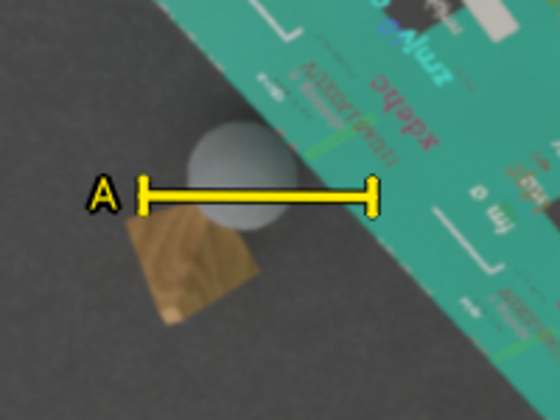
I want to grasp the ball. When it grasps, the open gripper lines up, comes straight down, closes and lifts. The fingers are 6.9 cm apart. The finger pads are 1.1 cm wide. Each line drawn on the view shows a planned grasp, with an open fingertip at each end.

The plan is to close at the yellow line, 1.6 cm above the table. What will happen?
It's held firmly, and lifts cleanly.
